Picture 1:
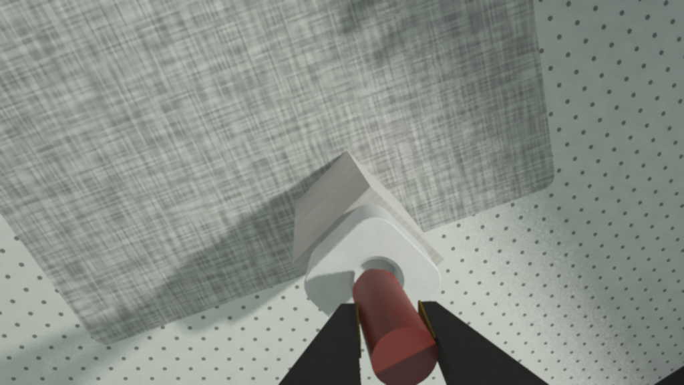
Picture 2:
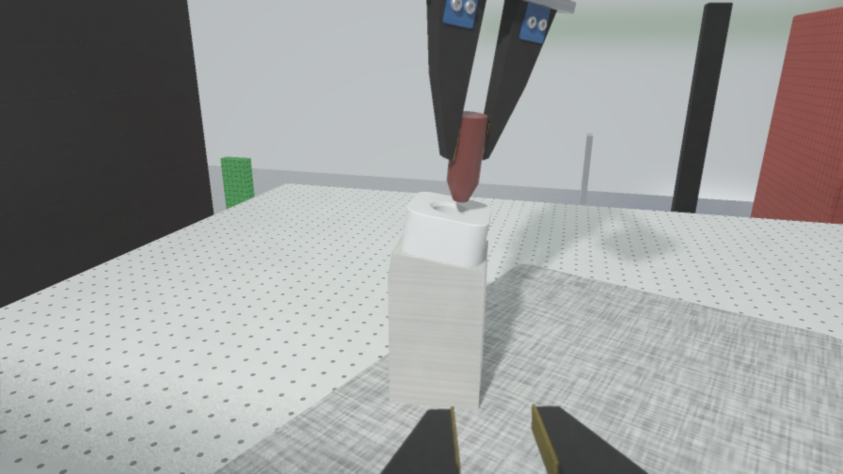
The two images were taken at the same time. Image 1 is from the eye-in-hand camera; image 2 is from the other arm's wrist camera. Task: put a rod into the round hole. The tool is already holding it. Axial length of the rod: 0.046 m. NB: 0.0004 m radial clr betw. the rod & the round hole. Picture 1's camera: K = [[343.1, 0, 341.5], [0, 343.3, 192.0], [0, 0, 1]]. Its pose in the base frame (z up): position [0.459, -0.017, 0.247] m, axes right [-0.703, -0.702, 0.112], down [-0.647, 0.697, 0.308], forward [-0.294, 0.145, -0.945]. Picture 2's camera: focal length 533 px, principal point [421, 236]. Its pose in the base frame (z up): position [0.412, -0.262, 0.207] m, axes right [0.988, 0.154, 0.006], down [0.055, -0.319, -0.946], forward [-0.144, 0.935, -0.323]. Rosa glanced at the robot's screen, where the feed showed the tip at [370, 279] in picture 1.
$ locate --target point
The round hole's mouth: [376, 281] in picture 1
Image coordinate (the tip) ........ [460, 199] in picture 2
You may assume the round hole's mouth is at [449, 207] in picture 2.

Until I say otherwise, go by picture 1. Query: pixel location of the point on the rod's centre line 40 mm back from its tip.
[398, 343]
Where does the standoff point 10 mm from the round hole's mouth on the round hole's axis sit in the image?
[379, 293]
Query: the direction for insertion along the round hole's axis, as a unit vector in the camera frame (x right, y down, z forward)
[0.00, -0.20, 0.98]
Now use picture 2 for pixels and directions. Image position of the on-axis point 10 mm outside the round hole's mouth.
[453, 190]
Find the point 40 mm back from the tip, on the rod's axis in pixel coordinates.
[469, 126]
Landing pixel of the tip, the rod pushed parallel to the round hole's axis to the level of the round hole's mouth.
[458, 210]
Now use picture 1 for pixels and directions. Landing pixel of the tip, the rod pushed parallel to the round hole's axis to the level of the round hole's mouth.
[369, 272]
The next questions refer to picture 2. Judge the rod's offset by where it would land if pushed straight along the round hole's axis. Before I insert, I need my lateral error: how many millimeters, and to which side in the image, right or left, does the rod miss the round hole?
4.9 mm, right
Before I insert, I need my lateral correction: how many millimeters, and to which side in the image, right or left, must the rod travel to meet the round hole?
4.9 mm, left
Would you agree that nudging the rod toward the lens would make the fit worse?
Yes
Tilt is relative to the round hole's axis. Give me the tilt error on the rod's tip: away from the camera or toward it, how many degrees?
Away from the camera, 4.6°
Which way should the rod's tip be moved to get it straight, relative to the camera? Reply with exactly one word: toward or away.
toward
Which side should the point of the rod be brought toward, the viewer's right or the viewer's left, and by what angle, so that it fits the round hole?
The viewer's left, 4.3°
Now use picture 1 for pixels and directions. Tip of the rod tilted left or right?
Left
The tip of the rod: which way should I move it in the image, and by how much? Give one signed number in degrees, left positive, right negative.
-6.2°
